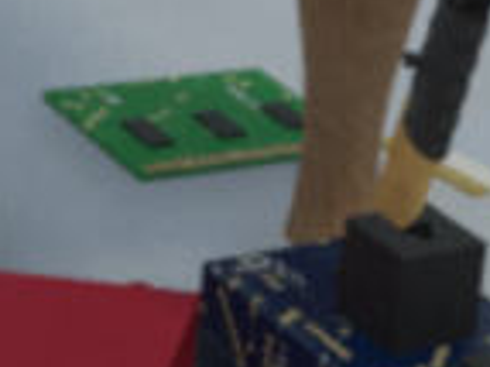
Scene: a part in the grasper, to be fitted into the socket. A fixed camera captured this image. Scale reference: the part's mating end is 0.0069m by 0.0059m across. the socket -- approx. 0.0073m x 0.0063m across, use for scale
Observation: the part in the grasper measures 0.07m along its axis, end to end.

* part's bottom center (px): [398, 216]
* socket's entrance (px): [416, 229]
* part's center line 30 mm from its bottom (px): [461, 16]
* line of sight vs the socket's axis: 67 degrees
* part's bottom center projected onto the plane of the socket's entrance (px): [392, 264]
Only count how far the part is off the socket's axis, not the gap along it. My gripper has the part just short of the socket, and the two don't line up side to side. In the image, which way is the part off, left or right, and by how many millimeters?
Left, 2.6 mm
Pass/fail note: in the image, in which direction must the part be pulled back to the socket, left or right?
Right
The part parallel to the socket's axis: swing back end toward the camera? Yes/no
no
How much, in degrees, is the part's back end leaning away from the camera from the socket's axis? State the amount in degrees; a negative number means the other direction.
-5
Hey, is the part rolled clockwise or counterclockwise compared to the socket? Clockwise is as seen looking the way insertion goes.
clockwise
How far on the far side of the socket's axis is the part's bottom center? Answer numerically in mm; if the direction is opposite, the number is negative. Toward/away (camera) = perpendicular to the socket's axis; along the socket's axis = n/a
-12.2
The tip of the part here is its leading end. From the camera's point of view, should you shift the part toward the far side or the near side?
The far side
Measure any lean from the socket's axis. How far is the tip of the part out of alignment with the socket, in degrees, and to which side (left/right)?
10 degrees, left
